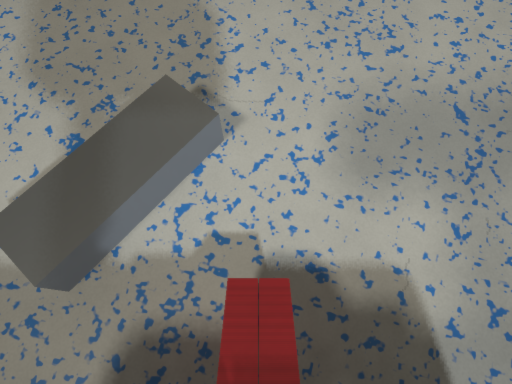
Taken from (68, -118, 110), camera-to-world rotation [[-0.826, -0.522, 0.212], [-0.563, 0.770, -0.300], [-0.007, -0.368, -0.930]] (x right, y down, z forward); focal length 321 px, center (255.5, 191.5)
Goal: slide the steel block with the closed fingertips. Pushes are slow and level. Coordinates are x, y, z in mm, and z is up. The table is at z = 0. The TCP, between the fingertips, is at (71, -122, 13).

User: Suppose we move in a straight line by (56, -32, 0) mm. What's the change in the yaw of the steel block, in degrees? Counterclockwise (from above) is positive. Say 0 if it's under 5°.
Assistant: 23

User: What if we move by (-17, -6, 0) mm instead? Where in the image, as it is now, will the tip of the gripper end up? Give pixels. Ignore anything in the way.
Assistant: (320, 319)

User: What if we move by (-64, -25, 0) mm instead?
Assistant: (506, 361)
